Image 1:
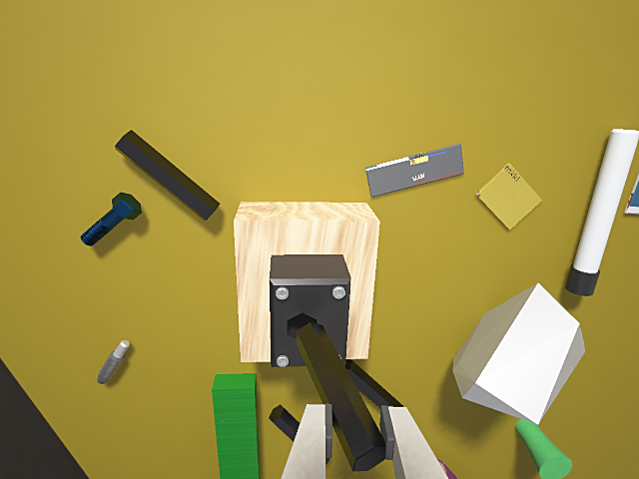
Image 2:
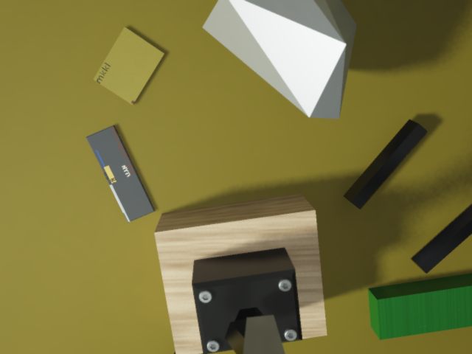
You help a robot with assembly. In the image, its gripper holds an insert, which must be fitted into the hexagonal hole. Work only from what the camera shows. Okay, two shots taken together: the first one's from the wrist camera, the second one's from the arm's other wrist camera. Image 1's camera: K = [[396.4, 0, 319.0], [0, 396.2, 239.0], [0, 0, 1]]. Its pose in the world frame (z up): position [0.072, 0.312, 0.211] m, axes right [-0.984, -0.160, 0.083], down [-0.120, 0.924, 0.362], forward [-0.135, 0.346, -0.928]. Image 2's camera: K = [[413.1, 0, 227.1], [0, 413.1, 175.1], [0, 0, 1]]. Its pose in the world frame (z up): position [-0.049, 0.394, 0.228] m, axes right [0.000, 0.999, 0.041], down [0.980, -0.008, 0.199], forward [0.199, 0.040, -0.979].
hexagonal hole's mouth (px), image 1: [302, 327]
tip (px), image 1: [309, 333]
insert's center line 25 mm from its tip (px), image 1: [332, 381]
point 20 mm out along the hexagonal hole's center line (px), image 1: [304, 356]
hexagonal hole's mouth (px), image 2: [250, 321]
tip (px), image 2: [239, 334]
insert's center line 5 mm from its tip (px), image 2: [242, 337]
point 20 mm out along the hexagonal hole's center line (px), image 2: [254, 349]
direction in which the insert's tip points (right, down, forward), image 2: [-0.19, 0.13, 0.97]
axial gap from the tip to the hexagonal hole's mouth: 12.1 mm
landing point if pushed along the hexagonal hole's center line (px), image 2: [237, 318]
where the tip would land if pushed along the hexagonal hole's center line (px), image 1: [307, 317]

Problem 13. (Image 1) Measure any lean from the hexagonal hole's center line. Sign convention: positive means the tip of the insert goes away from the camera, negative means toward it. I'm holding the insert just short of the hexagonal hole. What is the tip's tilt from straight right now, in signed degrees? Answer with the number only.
-13

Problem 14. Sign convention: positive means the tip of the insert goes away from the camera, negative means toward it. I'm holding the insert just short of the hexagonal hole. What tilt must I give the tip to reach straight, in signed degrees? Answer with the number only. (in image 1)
13

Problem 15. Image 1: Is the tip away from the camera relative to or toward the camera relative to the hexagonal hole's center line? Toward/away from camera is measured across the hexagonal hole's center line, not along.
toward

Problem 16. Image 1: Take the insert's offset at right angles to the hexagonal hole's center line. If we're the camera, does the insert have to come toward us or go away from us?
away from us

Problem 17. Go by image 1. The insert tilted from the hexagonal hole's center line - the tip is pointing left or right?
left

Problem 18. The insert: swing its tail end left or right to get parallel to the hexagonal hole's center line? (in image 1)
left

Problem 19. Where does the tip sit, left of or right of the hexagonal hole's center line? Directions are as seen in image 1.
right

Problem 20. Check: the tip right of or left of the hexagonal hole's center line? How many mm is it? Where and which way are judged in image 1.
2.8 mm right

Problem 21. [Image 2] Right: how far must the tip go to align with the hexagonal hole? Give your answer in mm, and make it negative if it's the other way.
+5.1

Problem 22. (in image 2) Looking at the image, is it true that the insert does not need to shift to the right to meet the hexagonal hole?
No
